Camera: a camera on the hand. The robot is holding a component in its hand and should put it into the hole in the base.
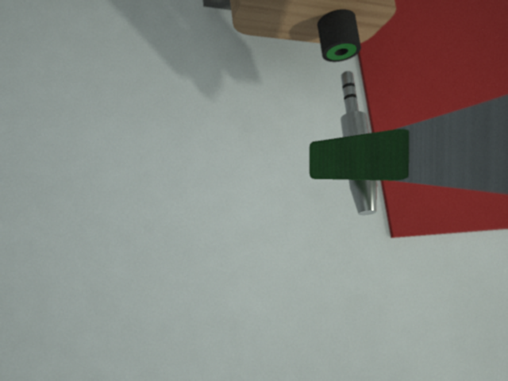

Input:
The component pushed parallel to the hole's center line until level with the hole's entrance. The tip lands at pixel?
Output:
(343, 56)
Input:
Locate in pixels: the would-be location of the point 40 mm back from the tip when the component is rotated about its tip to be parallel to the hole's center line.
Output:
(370, 211)
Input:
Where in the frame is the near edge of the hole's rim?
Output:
(340, 48)
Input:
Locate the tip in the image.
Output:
(346, 73)
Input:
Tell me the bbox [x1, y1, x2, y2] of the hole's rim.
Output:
[334, 48, 348, 55]
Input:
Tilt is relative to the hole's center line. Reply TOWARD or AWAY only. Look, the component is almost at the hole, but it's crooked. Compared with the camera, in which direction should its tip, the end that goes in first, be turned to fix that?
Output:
TOWARD
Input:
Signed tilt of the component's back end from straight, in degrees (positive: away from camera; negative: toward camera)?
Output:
-6.2°
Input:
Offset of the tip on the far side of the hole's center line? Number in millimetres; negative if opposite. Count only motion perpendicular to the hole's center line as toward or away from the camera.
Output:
3
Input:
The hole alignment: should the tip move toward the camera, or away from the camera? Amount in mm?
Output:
toward, 3 mm
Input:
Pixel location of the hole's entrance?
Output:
(341, 51)
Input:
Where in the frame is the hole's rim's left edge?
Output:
(334, 53)
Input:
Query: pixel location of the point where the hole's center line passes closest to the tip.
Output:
(344, 69)
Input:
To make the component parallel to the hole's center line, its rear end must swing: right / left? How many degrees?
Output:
right, 1.1°
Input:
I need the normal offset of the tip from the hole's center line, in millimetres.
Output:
3 mm
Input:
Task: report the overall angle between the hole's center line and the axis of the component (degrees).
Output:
6.3°
